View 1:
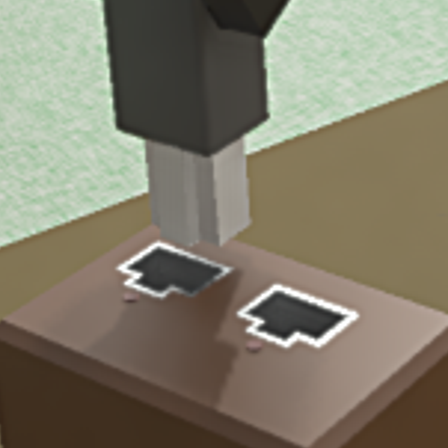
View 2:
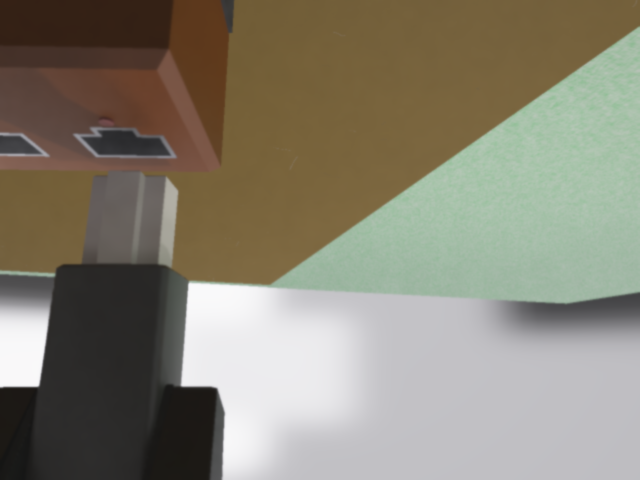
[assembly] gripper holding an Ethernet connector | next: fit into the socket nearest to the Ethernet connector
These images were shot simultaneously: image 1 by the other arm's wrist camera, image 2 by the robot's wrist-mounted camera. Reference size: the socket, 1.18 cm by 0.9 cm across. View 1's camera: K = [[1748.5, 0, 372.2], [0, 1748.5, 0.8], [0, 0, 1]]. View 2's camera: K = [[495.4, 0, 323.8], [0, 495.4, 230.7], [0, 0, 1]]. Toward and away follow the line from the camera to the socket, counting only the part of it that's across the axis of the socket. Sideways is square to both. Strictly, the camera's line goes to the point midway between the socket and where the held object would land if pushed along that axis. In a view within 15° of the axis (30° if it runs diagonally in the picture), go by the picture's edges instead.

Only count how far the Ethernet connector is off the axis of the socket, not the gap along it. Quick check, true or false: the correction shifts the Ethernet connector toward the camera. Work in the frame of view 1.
True
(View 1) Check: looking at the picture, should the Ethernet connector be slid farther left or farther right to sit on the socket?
Farther left
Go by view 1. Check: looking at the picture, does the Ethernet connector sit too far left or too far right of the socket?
Too far right
